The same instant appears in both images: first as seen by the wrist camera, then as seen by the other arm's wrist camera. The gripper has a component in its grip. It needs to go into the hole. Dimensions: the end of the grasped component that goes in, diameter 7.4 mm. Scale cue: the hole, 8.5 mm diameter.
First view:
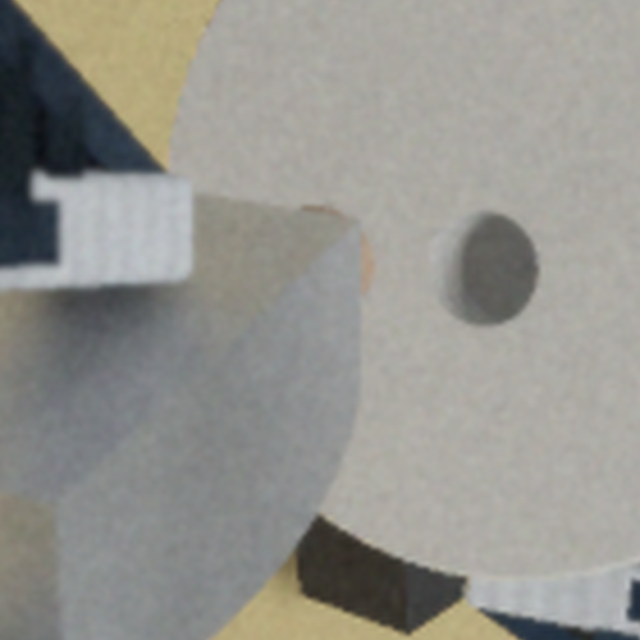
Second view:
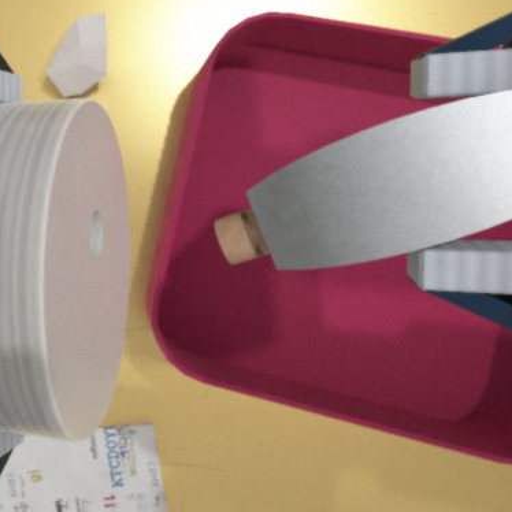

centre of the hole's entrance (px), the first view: (483,268)
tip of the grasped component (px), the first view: (324,256)
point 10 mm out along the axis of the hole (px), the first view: (426,271)
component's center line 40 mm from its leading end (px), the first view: (10,548)
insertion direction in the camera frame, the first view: [0.55, 0.00, 0.83]
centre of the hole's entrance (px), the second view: (96,235)
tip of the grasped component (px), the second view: (223,242)
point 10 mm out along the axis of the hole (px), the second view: (157,237)
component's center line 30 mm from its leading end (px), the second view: (436,174)
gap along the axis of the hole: 19.7 mm
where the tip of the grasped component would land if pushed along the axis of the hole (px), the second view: (101,238)
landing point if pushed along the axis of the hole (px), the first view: (444,252)
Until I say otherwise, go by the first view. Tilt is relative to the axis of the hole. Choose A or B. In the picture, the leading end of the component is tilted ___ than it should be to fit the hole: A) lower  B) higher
B
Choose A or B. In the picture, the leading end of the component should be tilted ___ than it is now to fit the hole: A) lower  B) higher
A
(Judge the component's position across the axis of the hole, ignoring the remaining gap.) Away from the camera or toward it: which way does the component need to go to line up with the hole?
toward
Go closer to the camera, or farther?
Closer.
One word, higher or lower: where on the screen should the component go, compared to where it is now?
lower
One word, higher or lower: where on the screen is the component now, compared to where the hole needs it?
higher
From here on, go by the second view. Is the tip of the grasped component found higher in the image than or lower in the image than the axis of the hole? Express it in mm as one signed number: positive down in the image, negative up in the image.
0.6
